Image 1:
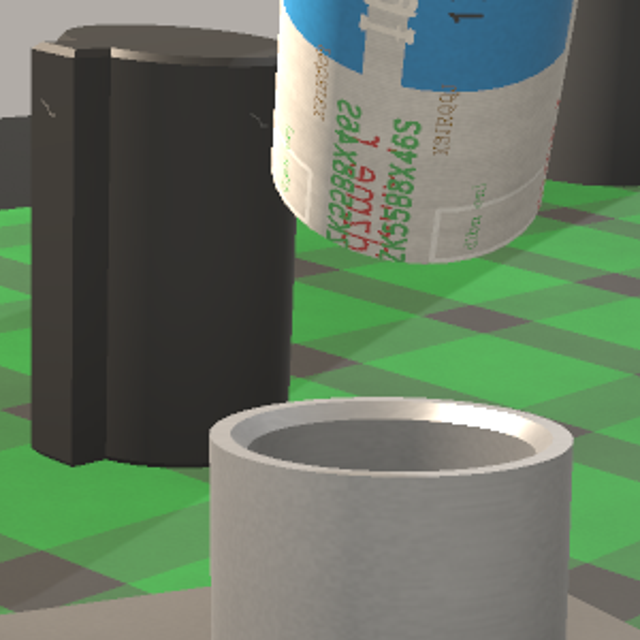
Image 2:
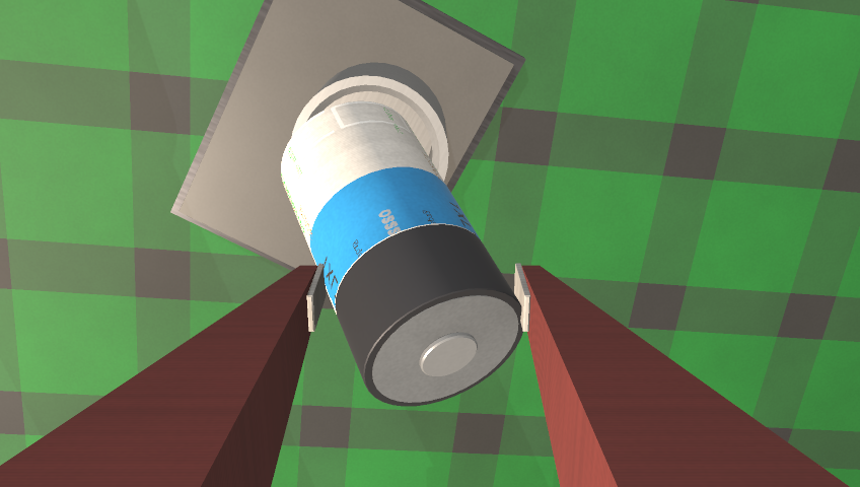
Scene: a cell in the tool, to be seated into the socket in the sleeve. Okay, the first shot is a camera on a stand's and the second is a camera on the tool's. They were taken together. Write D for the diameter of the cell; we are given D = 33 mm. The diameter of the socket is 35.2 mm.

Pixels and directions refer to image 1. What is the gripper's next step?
Swing the cell's rear end 5 deg left and 33 deg away from the camera, pivoting on its tip. Shift the cell 1.4 mm left and 6.7 mm toward the camera. Then slide it straight in.
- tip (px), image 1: [408, 175]
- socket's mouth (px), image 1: [393, 433]
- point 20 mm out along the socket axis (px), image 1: [395, 271]
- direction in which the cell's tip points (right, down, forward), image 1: [-0.18, 0.66, 0.73]
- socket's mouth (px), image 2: [369, 156]
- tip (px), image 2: [348, 159]
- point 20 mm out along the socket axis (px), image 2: [363, 173]
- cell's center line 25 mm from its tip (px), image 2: [383, 227]
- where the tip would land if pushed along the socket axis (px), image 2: [359, 133]
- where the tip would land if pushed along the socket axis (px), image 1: [404, 422]
